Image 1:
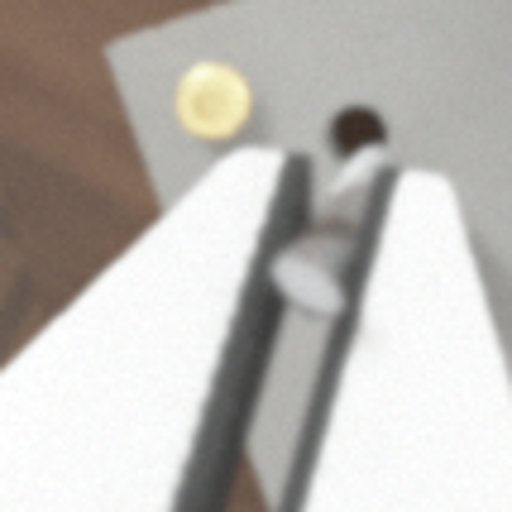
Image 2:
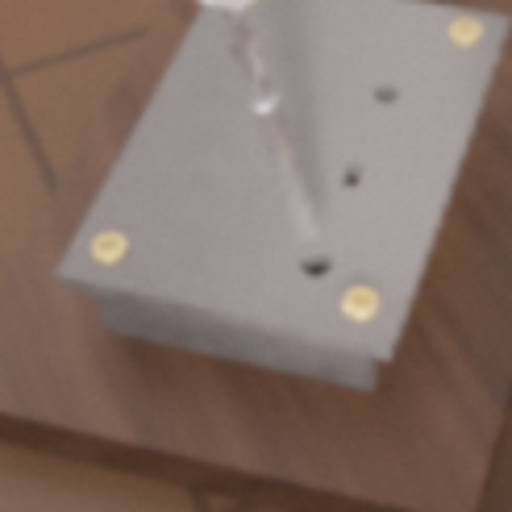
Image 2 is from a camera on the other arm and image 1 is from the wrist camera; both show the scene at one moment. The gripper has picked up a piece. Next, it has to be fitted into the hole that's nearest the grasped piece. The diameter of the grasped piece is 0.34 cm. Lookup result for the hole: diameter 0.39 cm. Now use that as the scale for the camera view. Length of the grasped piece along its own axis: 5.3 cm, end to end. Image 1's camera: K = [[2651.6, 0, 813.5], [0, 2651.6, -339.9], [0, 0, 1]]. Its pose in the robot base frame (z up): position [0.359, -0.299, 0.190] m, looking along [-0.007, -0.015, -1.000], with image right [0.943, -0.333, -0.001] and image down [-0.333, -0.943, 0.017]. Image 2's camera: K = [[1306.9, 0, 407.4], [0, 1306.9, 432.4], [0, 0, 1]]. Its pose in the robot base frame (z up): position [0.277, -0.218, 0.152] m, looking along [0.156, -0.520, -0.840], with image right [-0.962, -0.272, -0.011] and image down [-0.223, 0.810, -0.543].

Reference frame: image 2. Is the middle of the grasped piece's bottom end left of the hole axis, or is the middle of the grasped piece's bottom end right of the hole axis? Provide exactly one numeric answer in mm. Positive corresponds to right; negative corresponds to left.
-0.3
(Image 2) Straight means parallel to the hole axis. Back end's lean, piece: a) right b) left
b
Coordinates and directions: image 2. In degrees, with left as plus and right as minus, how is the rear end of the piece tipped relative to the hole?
+9°
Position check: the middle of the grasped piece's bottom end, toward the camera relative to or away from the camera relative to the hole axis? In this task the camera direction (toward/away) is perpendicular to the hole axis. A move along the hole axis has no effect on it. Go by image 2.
Away
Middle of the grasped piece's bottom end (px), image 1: (377, 174)
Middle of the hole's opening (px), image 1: (356, 137)
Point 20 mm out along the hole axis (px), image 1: (294, 207)
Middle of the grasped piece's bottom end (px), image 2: (311, 232)
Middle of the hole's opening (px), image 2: (316, 263)
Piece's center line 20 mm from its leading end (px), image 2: (271, 122)
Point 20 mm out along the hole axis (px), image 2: (304, 151)
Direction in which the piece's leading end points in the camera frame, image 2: [0.17, 0.51, 0.85]
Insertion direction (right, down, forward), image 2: [0.01, 0.54, 0.84]
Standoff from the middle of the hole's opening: 3.3 mm
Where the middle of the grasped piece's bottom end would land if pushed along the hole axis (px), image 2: (312, 249)
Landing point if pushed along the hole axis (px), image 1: (386, 163)
